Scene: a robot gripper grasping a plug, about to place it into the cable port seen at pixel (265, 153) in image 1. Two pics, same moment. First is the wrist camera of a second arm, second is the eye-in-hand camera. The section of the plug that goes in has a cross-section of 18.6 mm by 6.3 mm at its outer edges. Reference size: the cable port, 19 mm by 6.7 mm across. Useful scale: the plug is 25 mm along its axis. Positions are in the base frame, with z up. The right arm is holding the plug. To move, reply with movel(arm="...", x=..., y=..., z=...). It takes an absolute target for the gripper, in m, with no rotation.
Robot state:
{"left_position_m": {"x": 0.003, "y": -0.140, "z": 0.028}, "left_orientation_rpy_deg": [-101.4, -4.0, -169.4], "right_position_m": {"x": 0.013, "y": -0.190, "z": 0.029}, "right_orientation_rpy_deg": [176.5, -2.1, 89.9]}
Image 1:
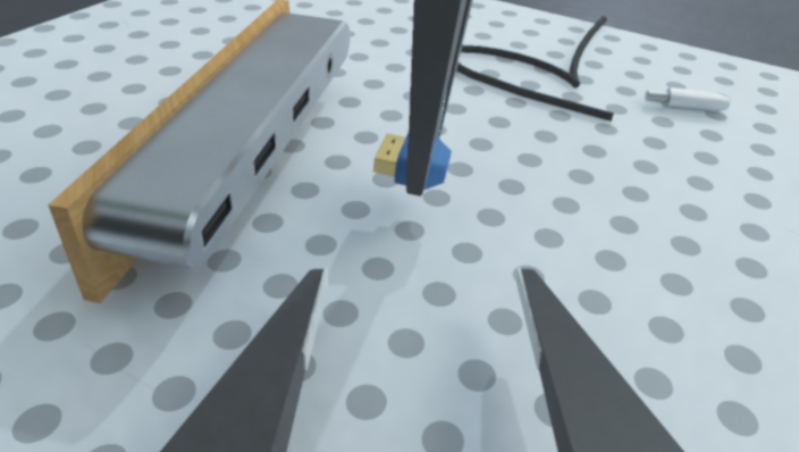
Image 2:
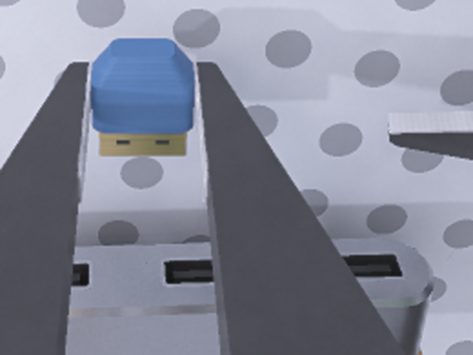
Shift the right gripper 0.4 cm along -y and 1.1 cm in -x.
movel(arm="right", x=0.002, y=-0.194, z=0.029)
